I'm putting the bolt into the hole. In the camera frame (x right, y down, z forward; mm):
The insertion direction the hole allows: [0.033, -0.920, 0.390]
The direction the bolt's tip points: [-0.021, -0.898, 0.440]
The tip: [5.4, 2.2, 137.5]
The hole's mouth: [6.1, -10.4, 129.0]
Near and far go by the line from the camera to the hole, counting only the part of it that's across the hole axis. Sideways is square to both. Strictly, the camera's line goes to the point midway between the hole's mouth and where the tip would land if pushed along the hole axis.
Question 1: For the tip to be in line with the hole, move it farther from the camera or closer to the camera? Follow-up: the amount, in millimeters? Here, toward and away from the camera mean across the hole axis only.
Closer, 13 mm
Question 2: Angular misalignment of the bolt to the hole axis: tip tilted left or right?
Left
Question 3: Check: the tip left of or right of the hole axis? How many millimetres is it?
Left, 1 mm
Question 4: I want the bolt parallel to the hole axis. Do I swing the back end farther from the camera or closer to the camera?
Farther
